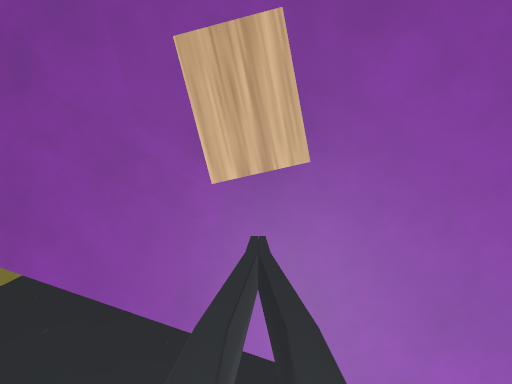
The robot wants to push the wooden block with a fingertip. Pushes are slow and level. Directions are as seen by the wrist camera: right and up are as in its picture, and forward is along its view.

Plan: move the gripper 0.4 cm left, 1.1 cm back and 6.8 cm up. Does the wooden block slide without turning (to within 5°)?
Yes

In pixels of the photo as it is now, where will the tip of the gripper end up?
[252, 144]

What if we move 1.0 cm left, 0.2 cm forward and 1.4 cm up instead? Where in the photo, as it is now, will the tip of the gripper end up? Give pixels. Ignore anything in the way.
[243, 231]

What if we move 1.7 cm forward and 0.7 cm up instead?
[257, 235]
